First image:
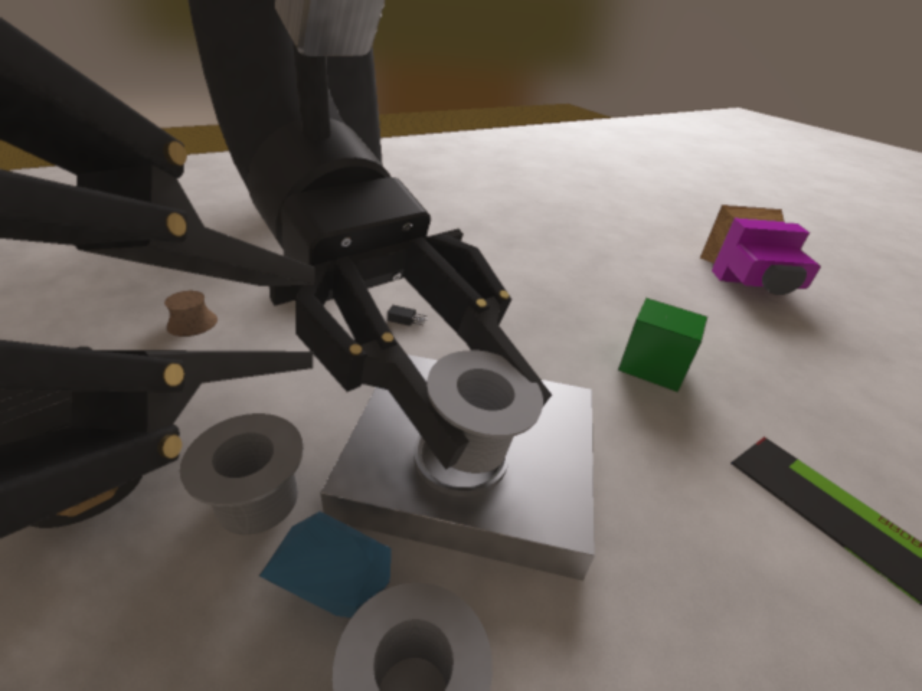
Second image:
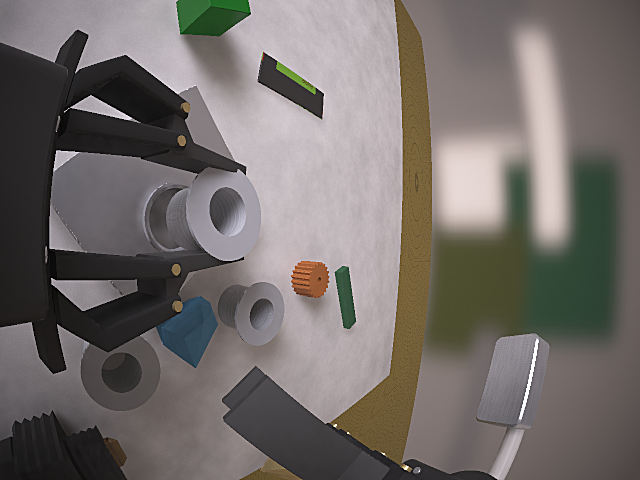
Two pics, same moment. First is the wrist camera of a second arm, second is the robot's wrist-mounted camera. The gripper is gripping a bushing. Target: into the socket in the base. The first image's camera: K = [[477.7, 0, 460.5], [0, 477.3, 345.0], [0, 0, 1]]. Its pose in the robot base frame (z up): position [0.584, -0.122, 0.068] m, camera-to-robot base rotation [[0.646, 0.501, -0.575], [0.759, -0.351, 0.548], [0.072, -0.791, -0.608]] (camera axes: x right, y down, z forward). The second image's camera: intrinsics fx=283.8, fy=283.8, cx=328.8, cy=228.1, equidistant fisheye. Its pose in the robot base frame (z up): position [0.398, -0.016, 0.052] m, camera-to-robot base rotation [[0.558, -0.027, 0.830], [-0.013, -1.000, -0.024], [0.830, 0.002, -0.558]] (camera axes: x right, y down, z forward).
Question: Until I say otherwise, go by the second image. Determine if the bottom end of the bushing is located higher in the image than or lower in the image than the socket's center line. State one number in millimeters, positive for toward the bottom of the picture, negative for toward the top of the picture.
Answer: 0.6

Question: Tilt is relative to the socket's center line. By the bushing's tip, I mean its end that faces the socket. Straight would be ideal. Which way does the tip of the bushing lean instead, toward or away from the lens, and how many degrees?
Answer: Toward the lens, 6°

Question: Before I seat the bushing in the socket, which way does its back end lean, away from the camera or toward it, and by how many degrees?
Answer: Away from the camera, by 6 degrees.

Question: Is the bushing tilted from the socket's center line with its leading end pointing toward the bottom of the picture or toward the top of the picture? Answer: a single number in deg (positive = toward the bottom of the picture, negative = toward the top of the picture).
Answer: 5

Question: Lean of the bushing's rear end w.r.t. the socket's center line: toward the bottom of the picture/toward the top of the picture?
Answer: up

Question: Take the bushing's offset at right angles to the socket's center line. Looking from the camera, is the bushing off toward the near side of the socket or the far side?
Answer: Far side
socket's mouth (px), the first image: (461, 450)
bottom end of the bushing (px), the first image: (468, 439)
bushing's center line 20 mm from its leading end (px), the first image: (478, 410)
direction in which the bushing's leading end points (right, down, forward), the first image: [-0.21, 0.77, 0.61]
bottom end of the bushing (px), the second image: (192, 219)
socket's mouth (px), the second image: (178, 219)
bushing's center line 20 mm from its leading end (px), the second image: (212, 214)
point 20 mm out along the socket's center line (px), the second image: (193, 218)
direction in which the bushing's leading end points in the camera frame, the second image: [-0.88, 0.10, 0.47]
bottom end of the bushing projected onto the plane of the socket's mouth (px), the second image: (184, 219)
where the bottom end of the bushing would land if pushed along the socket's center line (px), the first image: (466, 456)
